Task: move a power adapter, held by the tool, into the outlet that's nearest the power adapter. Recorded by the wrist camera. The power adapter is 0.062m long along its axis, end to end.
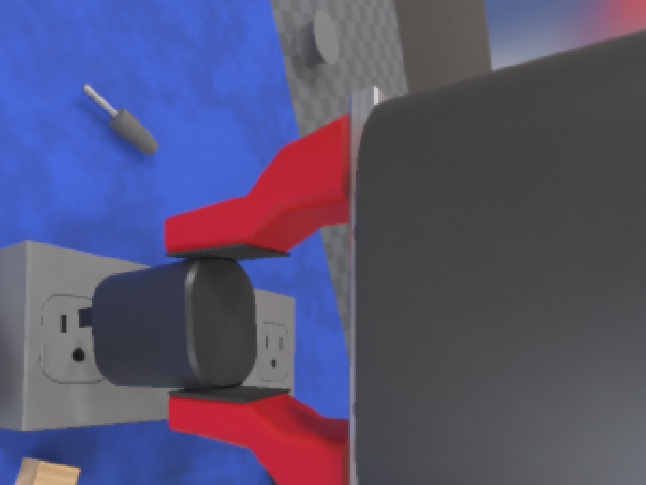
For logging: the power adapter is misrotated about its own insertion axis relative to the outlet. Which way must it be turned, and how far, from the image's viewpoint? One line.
clockwise 5 degrees
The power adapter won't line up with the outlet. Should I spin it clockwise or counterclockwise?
Spin it 5° clockwise.
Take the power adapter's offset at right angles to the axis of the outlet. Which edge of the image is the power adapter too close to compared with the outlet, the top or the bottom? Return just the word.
top
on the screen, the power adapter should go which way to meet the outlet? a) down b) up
a
